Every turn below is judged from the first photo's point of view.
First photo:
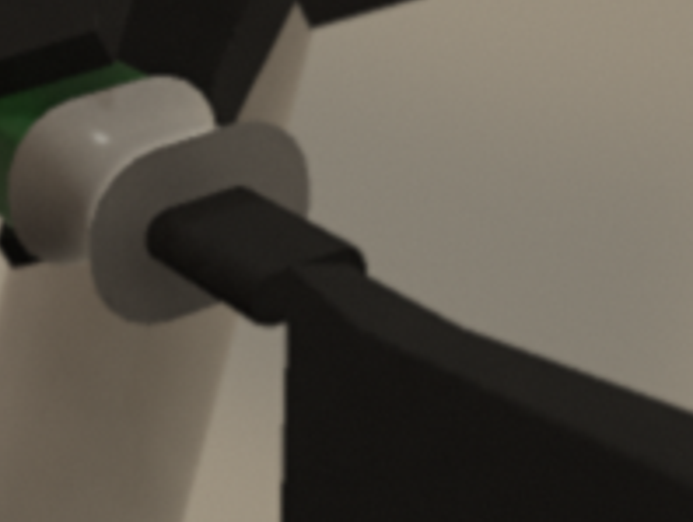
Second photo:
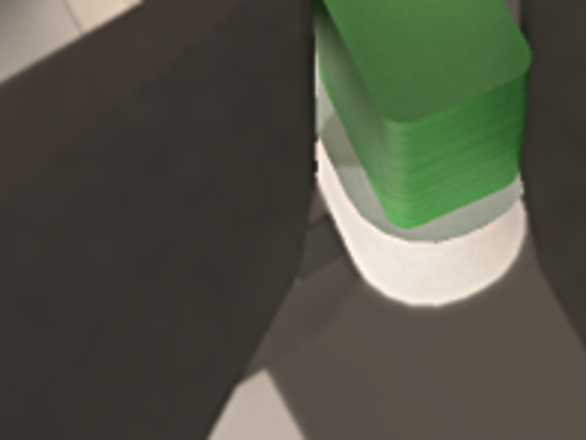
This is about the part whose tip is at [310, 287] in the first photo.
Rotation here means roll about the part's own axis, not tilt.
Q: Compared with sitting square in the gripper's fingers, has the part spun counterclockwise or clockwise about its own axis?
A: Clockwise
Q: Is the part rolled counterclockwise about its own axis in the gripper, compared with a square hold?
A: No
